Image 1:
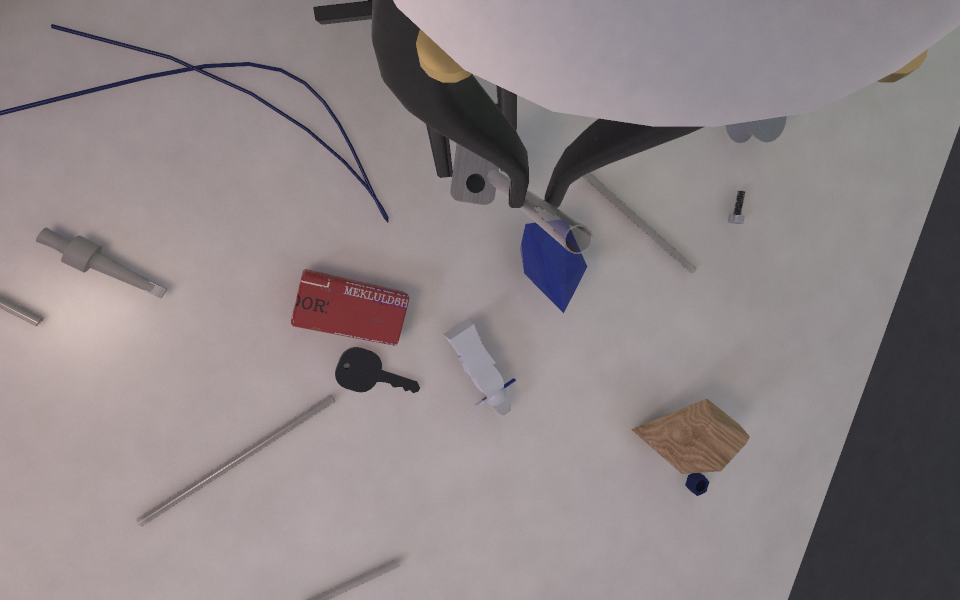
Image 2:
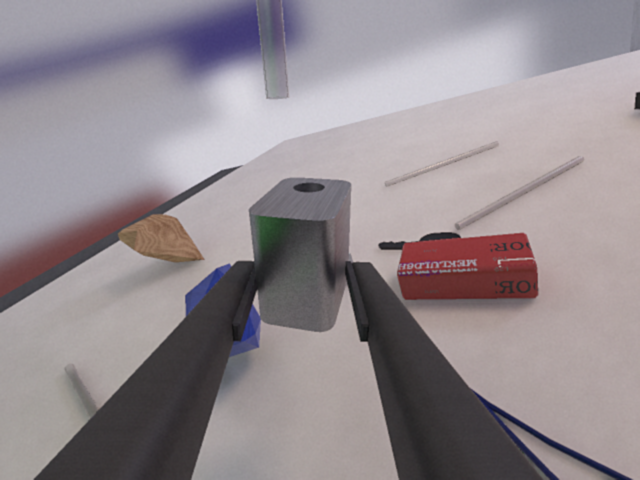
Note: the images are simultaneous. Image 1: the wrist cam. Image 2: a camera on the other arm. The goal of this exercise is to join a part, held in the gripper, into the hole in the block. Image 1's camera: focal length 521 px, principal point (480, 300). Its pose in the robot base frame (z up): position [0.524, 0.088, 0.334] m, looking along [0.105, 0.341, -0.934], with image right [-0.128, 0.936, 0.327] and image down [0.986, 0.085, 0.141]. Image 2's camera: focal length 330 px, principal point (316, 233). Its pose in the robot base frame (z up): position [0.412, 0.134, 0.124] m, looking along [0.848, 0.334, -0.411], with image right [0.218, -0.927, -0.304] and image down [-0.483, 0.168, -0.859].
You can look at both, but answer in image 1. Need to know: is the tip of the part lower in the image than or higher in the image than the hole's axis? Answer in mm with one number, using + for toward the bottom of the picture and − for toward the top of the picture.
-2
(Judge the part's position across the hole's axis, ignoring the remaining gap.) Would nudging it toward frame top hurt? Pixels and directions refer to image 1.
Yes
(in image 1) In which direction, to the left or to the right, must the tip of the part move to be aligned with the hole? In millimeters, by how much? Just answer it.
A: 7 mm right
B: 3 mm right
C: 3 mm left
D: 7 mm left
D
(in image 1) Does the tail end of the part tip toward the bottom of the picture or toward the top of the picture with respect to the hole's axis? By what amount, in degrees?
8.6° down
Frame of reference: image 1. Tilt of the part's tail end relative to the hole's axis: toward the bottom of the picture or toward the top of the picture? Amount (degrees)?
8.6° down
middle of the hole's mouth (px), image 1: (475, 183)
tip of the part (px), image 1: (493, 176)
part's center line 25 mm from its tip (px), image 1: (502, 183)
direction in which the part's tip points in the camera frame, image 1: [-0.10, -0.32, 0.94]
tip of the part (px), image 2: (277, 97)
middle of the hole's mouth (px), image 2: (309, 187)
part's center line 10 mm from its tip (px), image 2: (273, 52)
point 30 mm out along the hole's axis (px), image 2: (306, 67)
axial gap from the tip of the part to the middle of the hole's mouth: 23 mm
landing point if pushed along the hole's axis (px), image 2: (283, 188)
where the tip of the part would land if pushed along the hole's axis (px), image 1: (490, 179)
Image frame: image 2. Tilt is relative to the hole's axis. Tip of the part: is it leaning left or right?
Right.
